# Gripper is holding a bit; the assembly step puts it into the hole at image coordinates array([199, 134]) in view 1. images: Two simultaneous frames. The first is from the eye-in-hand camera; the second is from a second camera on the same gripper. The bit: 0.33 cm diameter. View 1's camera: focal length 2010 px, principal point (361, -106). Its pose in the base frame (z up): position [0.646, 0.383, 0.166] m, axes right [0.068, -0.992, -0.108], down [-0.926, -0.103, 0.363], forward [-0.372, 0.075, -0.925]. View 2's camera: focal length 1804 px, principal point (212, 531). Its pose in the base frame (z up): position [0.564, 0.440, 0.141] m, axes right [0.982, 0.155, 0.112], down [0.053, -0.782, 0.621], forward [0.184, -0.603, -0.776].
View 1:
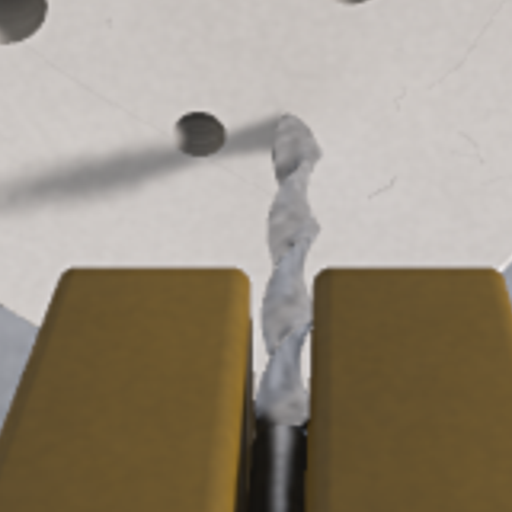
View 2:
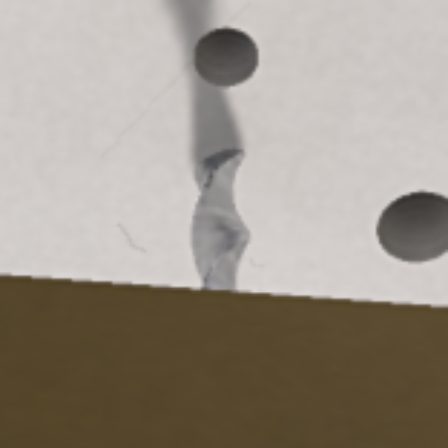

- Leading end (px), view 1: (298, 131)
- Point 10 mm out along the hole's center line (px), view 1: (187, 224)
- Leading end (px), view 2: (219, 164)
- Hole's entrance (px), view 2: (226, 57)
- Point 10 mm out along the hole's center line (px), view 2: (230, 160)
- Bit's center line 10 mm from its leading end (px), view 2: (222, 270)
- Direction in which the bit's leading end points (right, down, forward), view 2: [-0.01, -0.70, 0.71]
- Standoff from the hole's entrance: 0.02 cm
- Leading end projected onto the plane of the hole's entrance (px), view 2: (219, 162)
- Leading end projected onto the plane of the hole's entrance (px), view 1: (298, 130)
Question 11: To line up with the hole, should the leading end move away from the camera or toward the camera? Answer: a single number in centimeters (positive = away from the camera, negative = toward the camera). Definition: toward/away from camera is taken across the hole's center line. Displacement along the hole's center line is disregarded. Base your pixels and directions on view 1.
+0.10
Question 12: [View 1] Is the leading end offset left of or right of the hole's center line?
Right
